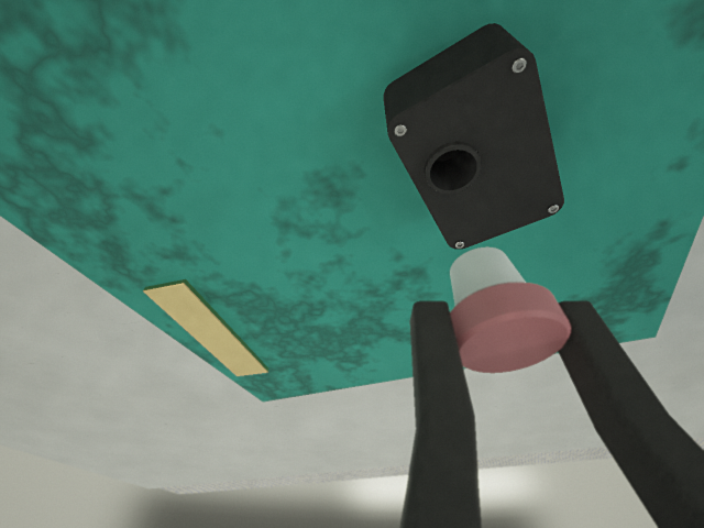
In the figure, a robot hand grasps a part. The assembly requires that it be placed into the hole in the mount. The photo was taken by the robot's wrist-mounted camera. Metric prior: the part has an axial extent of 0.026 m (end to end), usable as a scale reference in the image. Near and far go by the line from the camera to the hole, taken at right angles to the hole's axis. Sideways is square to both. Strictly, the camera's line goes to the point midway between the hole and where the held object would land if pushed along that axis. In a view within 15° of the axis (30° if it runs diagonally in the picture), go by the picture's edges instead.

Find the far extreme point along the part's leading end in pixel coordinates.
(483, 283)
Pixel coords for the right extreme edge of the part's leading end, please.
(506, 257)
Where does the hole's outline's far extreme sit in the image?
(459, 188)
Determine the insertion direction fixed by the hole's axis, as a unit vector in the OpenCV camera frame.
[0.01, -0.72, 0.69]
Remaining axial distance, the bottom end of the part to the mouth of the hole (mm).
60.6 mm
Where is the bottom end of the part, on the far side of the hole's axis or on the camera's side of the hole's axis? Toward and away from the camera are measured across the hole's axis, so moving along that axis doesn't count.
camera's side
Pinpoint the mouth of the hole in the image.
(453, 171)
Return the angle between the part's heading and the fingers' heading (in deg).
2.9
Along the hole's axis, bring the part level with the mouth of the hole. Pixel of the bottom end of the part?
(442, 158)
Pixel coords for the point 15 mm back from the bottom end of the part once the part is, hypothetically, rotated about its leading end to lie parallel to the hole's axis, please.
(492, 311)
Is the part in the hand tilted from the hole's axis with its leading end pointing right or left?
left
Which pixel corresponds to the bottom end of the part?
(478, 267)
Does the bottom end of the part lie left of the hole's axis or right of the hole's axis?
left
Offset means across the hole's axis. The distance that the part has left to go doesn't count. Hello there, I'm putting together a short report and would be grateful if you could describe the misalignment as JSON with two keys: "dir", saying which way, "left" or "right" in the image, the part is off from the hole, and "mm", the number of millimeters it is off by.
{"dir": "left", "mm": 2.3}
